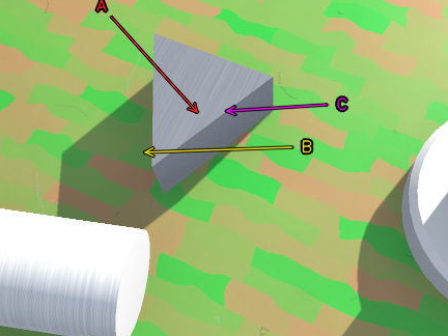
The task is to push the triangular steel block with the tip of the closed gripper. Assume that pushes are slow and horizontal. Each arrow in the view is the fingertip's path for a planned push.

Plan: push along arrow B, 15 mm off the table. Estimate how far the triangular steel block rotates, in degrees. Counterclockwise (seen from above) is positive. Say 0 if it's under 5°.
-23
